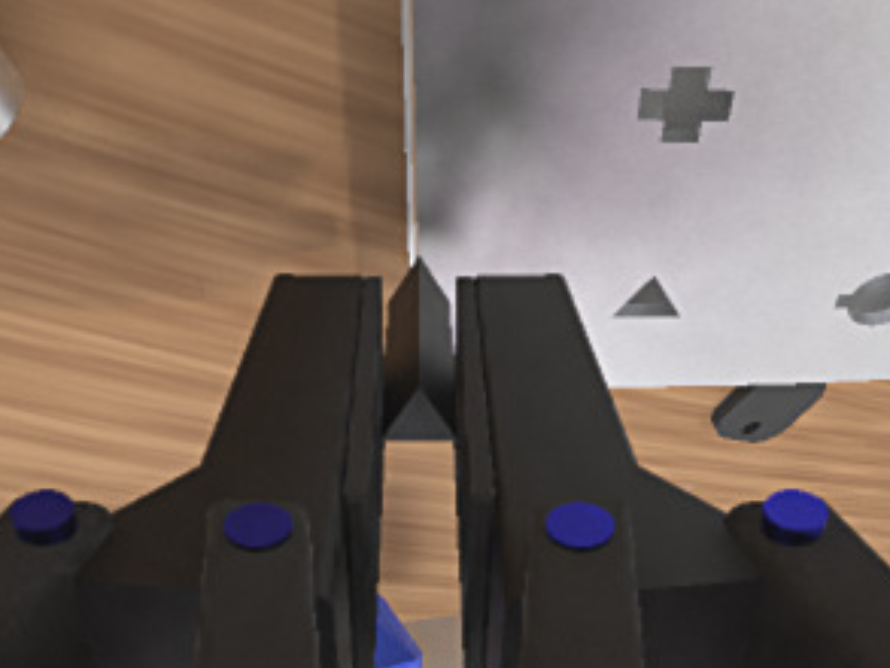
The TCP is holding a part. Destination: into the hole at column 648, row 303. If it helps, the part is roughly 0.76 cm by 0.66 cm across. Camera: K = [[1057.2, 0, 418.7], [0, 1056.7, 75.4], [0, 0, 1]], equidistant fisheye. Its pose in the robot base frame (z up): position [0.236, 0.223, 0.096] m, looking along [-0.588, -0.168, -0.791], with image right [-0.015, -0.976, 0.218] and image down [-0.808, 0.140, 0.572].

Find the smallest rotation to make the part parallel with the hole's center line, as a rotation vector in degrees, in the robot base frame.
[-3, -19, 5]
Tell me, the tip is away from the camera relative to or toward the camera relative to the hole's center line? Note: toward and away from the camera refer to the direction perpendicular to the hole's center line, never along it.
Toward
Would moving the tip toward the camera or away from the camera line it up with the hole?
Away
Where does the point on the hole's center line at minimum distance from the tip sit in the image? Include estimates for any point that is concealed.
[651, 326]
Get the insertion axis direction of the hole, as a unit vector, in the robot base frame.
[0.00, -0.27, -0.96]
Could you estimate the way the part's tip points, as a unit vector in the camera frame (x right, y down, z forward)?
[0.00, -0.29, 0.96]
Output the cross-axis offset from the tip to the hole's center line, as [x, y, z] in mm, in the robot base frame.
[-6.8, -28.0, 7.8]
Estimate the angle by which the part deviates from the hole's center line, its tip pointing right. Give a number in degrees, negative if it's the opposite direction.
-5
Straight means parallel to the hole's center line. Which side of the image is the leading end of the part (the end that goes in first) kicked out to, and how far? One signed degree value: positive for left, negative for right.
5°
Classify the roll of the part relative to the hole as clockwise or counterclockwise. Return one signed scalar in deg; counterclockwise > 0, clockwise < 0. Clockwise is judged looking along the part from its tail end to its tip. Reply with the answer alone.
0
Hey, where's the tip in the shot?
[419, 286]
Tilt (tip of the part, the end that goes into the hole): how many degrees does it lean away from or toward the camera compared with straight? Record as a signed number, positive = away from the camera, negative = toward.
19°
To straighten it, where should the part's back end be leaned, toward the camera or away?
It should be leaned away from the camera.
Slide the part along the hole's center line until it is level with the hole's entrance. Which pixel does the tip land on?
[420, 263]
